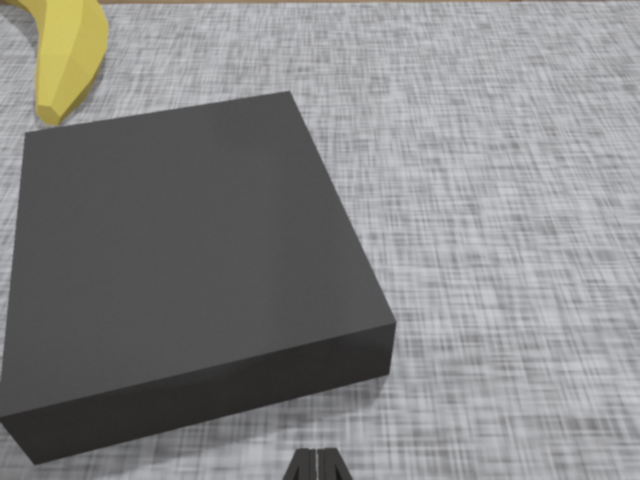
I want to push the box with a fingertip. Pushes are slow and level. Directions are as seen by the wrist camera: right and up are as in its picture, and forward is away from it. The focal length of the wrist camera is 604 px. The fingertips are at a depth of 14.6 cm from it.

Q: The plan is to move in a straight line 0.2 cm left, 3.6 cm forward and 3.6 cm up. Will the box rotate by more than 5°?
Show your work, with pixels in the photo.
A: The push goes from [316, 458] to [312, 293].
In the photo, it goes mostly up.
The center of mass is at [187, 240].
The push's line passes right of the center of mass.
Pushing up, right of the center of mass, turns it counterclockwise.
Answer: Yes.
